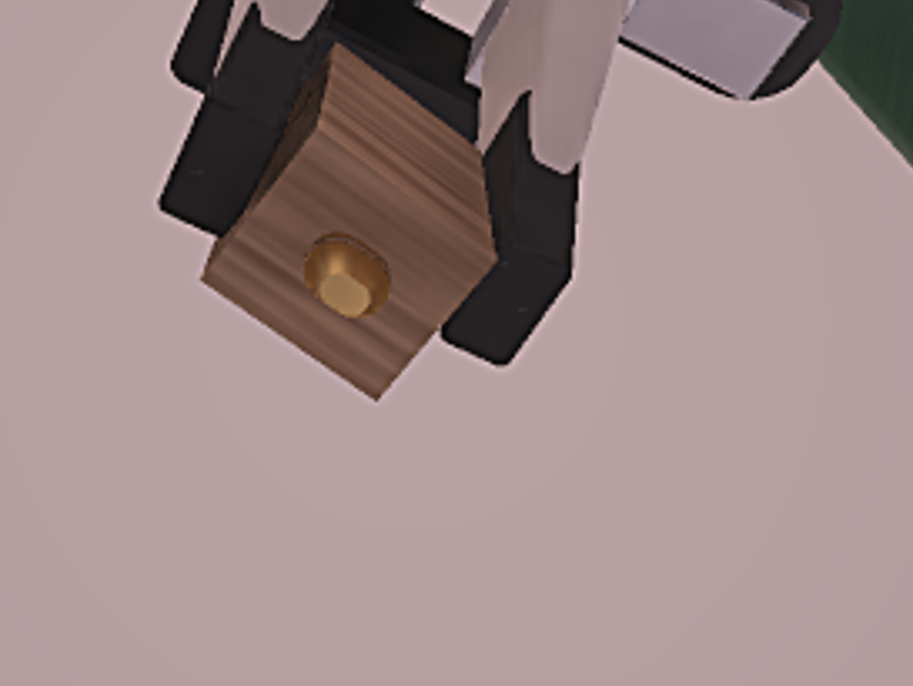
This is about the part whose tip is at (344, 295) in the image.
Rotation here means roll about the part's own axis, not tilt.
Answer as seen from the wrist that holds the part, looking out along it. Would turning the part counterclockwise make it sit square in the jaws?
no
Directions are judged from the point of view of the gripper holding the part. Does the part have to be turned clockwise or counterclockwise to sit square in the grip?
clockwise
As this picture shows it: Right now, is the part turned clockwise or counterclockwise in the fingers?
clockwise
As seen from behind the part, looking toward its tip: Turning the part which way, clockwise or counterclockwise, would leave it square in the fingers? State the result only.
clockwise
